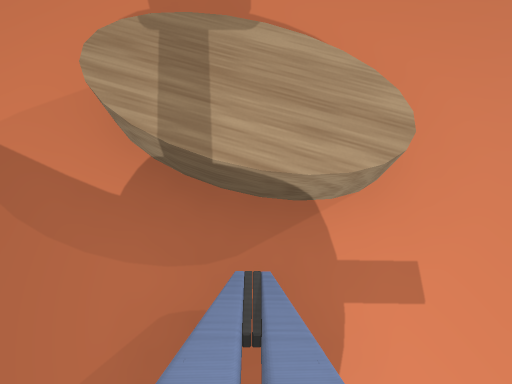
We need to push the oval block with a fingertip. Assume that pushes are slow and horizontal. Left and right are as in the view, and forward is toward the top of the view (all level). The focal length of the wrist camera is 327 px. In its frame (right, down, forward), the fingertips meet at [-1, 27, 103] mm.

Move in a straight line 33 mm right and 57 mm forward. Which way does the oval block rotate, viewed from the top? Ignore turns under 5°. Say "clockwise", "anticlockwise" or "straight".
anticlockwise

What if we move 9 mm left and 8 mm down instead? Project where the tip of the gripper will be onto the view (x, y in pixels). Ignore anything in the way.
[226, 279]

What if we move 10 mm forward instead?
[252, 246]

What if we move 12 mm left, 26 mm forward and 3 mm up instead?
[218, 194]
